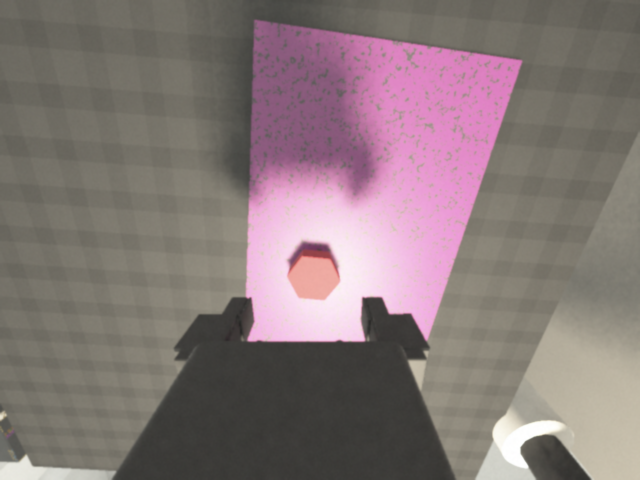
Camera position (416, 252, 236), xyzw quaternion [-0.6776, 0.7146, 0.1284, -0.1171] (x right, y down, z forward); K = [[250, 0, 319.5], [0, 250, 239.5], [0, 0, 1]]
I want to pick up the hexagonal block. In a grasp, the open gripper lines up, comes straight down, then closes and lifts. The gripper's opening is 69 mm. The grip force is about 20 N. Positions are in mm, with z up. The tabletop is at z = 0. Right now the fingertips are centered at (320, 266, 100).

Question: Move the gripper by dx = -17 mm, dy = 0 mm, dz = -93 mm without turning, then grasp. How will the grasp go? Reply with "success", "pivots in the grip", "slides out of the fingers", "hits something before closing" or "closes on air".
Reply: success

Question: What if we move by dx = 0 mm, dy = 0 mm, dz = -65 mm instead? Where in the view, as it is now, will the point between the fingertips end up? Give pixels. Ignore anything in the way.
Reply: (311, 264)

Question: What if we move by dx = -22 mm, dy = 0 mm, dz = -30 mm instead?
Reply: (311, 309)

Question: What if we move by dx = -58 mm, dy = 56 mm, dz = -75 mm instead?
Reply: (260, 315)

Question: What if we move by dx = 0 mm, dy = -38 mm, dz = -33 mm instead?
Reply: (358, 281)

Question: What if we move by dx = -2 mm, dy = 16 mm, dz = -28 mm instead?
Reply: (288, 289)

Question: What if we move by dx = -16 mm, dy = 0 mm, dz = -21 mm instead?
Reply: (310, 310)

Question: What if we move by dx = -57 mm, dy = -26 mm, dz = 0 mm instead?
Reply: (348, 374)

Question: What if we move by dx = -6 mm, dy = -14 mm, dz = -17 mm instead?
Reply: (329, 301)
